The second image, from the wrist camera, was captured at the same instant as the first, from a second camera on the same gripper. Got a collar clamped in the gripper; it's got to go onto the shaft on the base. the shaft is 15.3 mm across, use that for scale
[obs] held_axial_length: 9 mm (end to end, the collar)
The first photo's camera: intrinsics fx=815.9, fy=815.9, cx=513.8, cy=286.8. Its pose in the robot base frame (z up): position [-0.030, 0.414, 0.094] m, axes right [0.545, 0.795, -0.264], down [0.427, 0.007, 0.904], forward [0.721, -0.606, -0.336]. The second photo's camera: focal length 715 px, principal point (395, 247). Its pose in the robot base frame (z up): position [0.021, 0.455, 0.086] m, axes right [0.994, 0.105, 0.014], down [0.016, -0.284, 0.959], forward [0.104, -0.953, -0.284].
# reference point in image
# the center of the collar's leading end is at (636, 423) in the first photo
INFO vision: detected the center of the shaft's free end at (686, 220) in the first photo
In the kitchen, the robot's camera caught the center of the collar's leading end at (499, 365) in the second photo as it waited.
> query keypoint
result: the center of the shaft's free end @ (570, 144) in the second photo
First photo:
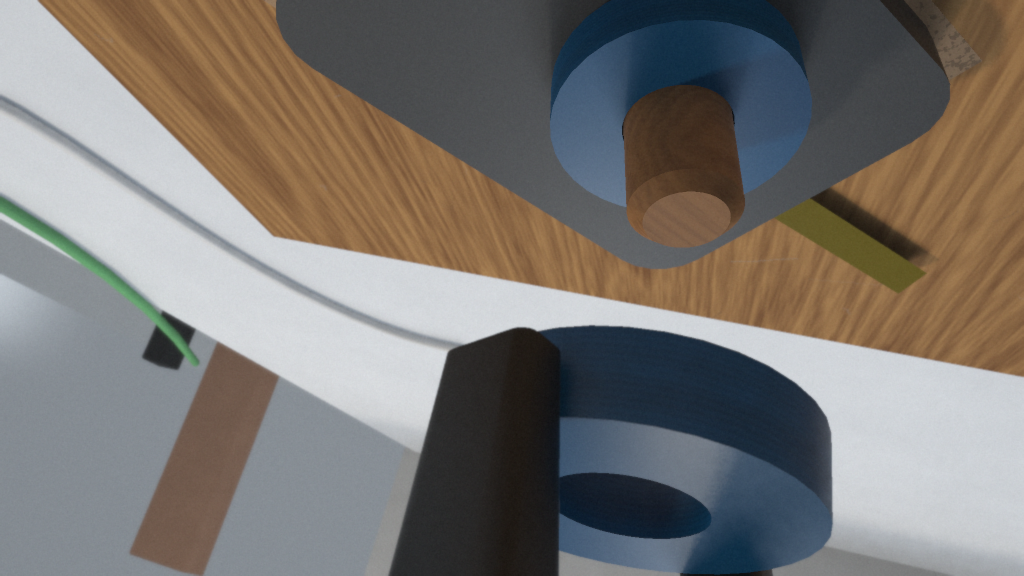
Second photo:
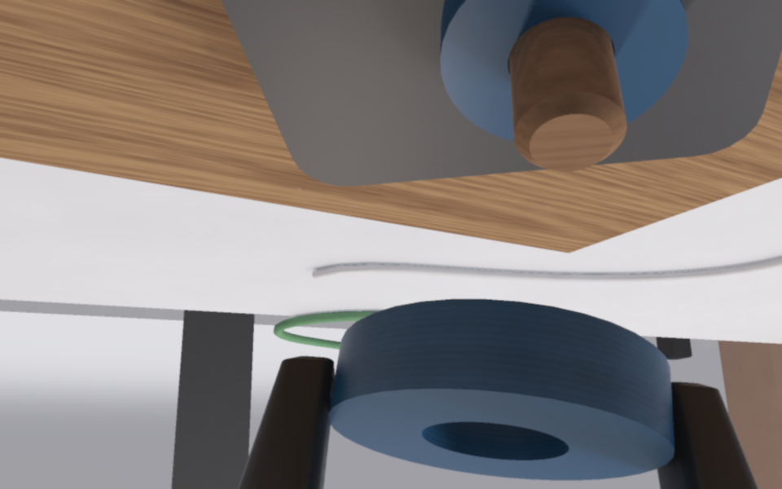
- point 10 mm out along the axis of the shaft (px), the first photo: (691, 283)
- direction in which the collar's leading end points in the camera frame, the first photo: [0.20, -0.81, 0.55]
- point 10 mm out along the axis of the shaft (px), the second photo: (577, 200)
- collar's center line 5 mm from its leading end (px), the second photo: (496, 408)
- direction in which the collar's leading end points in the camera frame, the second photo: [0.13, -0.88, 0.46]
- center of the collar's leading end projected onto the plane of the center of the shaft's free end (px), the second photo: (491, 152)
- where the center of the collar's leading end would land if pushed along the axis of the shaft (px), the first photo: (627, 182)
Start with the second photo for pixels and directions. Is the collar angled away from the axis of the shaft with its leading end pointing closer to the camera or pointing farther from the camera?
closer
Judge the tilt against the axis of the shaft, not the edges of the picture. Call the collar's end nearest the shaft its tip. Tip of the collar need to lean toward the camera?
No
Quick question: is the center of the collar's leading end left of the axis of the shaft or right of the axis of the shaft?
left
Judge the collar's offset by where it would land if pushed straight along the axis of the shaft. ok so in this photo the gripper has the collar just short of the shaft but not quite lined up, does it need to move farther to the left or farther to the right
farther to the right
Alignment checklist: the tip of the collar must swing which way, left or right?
left
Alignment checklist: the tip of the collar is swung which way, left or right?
right
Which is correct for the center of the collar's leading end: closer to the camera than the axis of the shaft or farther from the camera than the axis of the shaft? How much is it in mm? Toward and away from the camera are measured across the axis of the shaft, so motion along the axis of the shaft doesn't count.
0 mm
